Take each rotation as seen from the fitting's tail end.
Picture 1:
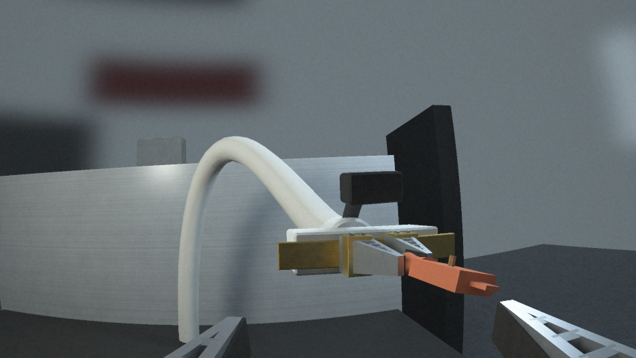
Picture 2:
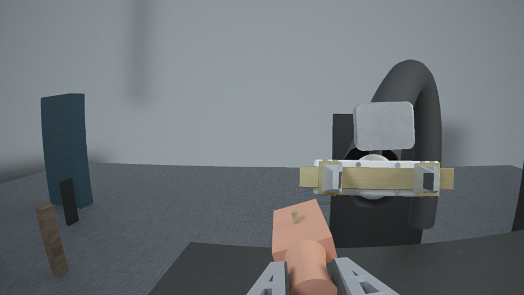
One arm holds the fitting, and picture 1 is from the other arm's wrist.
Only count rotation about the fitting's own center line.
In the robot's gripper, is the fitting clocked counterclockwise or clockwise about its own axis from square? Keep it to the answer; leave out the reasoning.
counterclockwise
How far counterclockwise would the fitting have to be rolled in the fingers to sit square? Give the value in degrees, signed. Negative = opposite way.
-14.2
